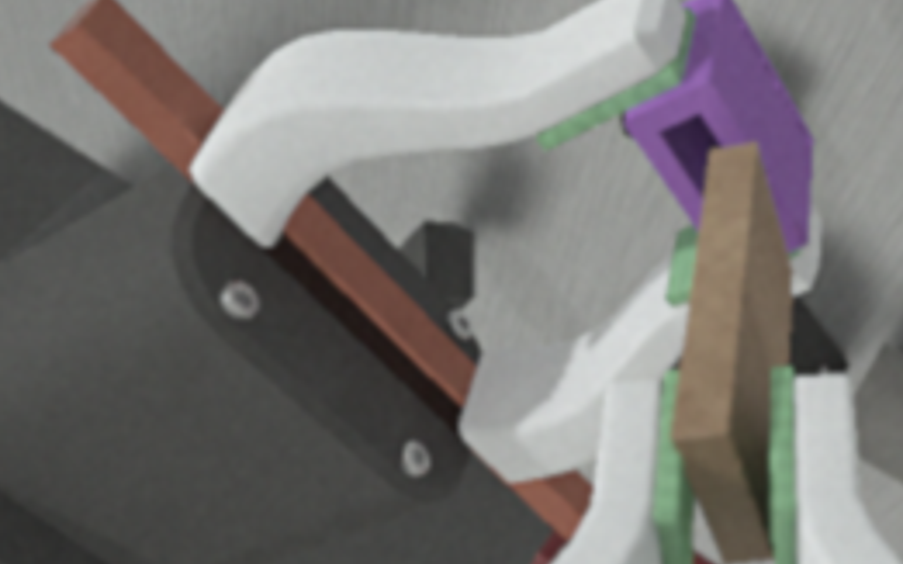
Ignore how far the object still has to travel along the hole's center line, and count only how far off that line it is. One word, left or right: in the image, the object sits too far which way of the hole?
right
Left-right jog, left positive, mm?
4.4 mm
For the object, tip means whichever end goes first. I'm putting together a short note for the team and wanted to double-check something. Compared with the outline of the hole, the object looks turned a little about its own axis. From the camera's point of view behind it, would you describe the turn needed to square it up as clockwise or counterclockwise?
Counterclockwise
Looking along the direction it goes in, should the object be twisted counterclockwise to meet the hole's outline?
Yes.
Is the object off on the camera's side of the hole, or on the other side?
the other side
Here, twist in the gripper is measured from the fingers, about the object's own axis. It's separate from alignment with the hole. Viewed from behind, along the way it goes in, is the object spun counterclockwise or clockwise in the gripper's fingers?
counterclockwise
